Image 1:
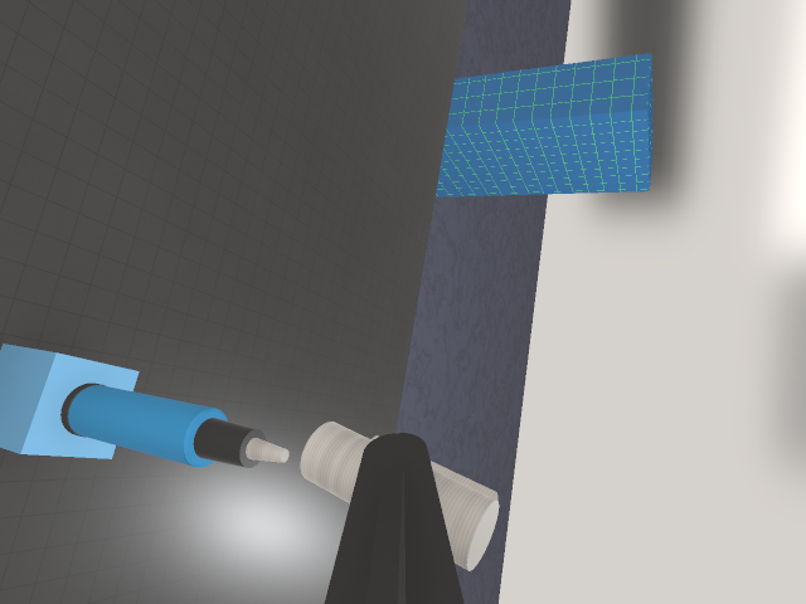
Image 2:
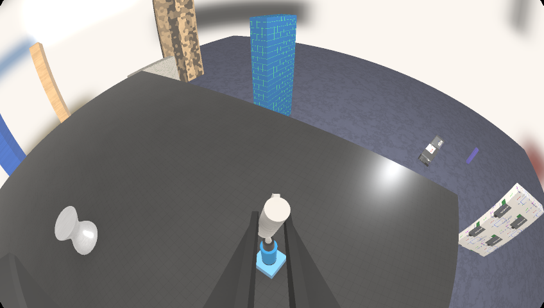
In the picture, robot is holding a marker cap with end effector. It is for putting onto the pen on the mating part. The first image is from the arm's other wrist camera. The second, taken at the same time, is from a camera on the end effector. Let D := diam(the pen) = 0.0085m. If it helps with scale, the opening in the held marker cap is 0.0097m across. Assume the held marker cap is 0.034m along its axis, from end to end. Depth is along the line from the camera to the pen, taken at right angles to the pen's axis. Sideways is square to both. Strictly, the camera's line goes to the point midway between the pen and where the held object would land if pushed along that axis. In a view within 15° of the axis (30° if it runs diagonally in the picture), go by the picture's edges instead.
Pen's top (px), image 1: (284, 456)
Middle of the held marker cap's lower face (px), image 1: (320, 449)
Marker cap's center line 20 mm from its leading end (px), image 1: (408, 495)
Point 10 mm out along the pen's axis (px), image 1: (327, 466)
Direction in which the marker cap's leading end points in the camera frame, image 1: [-0.84, -0.26, 0.48]
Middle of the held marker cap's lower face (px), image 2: (265, 228)
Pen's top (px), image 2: (268, 236)
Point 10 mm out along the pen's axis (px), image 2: (267, 230)
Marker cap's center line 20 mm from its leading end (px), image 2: (271, 218)
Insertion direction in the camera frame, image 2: [0.00, 0.70, 0.71]
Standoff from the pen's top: 7 mm
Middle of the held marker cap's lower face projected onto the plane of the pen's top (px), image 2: (266, 233)
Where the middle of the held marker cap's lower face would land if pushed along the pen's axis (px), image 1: (291, 443)
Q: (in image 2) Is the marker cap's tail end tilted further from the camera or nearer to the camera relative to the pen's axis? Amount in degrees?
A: 8° nearer
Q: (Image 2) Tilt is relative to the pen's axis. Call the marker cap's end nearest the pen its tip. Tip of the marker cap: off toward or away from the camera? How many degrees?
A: Away, 8°
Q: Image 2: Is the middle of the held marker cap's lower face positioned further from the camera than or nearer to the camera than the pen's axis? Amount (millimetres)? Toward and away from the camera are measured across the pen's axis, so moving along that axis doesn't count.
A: 2 mm further
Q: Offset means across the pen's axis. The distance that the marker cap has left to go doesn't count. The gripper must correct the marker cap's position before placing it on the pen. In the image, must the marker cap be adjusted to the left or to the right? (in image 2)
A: To the right
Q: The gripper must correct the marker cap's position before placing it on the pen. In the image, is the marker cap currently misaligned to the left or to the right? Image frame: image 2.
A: To the left
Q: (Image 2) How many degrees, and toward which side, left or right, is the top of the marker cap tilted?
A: 9 degrees, right
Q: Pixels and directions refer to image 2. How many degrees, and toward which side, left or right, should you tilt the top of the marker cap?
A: 9 degrees, left
